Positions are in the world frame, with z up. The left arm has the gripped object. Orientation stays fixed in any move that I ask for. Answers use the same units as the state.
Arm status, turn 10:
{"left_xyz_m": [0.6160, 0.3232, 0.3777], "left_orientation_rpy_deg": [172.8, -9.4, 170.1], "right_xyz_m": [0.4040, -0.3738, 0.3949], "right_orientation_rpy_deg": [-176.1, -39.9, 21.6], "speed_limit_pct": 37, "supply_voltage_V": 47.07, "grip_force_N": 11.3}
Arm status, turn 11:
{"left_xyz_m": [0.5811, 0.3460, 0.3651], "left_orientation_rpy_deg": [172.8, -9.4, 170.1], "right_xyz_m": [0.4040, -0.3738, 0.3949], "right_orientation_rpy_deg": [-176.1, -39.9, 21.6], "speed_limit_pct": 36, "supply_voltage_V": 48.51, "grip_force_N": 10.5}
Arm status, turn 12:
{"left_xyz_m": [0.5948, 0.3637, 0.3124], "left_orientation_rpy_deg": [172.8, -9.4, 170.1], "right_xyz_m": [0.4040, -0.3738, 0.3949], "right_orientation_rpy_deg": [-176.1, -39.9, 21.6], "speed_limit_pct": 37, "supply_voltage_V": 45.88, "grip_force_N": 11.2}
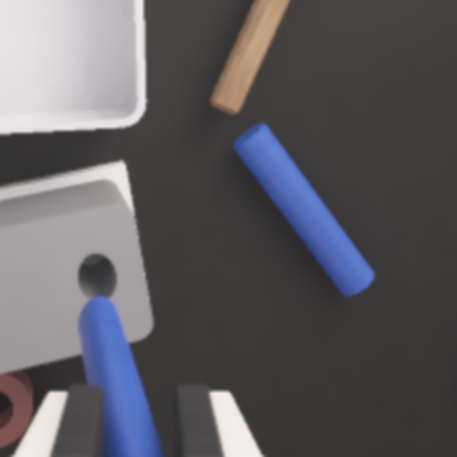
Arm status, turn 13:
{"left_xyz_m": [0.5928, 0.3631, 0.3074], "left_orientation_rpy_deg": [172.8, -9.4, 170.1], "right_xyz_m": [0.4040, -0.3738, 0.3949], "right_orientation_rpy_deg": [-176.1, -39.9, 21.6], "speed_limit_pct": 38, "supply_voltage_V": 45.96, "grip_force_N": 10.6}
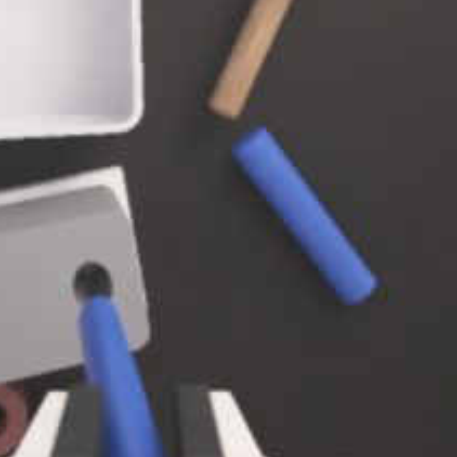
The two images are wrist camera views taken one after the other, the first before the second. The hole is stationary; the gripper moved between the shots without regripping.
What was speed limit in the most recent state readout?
38%

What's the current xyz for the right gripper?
[0.4040, -0.3738, 0.3949]

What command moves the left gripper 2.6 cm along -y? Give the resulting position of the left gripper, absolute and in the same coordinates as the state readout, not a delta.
[0.5928, 0.3371, 0.3074]
